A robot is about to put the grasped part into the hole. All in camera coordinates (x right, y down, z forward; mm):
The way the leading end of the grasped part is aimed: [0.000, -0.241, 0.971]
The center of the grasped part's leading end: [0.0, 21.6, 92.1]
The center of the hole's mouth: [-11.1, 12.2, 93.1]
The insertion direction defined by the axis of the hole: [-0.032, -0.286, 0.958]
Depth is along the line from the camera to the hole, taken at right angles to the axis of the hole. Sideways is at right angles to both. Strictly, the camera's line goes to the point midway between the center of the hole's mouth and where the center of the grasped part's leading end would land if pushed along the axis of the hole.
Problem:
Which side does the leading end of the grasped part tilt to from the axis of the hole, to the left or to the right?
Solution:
Right
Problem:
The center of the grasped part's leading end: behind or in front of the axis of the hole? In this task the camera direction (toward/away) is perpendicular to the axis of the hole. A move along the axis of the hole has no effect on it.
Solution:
Behind
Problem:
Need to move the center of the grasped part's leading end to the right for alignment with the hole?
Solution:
No
